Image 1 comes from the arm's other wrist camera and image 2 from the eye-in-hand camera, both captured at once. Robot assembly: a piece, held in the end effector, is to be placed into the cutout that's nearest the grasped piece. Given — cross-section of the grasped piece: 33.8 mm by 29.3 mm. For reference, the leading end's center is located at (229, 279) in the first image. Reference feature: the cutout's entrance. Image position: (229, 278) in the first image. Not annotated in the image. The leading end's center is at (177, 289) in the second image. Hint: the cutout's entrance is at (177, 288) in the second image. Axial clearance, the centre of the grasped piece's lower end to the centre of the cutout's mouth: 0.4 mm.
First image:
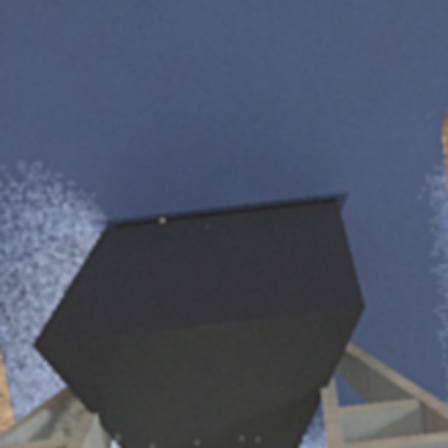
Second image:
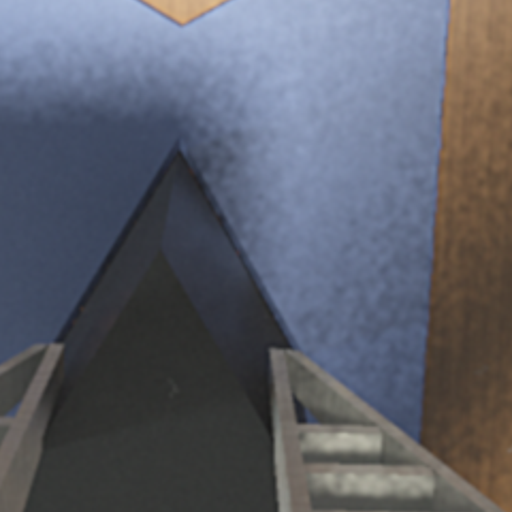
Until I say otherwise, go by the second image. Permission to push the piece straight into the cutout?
Yes. It's lined up and straight, so push it straight in.
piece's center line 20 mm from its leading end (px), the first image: (222, 332)
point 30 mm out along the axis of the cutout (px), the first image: (216, 367)
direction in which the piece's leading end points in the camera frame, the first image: [0.01, -0.21, 0.98]
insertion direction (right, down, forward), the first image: [0.01, -0.22, 0.97]
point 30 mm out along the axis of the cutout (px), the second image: (167, 379)
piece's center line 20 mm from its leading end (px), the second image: (170, 347)
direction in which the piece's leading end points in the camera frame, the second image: [0.01, -0.21, 0.98]
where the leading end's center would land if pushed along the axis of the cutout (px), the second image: (177, 288)
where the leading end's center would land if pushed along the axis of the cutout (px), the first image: (229, 278)

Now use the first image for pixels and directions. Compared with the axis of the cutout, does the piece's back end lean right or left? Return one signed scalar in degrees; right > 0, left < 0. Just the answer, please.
0.2
